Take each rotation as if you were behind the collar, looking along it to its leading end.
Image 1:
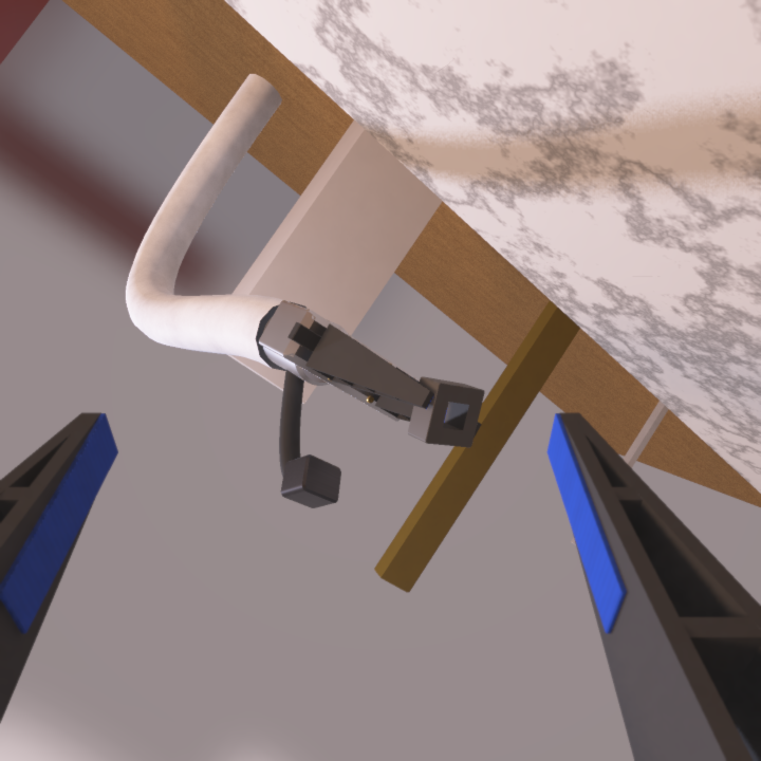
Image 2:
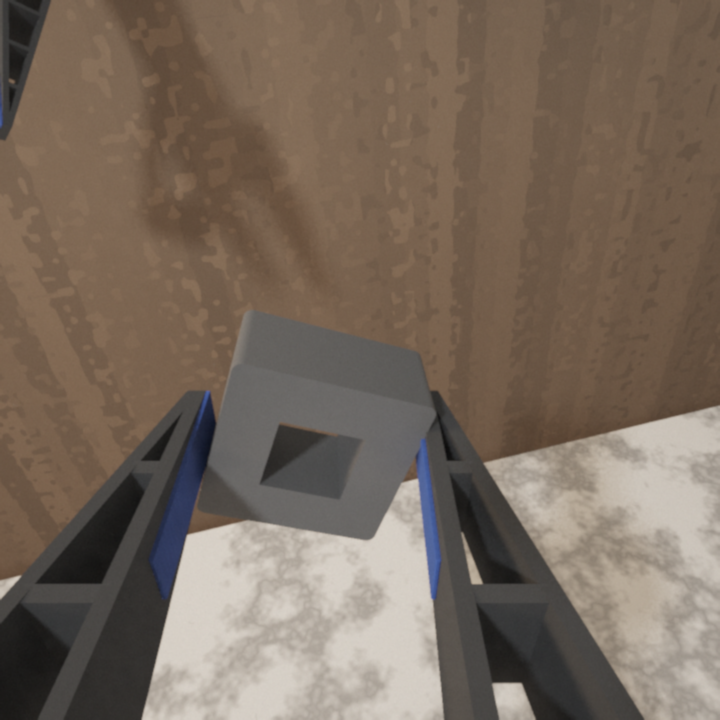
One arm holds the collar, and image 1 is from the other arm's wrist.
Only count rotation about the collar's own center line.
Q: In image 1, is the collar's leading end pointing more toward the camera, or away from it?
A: toward
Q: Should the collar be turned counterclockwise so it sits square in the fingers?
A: yes
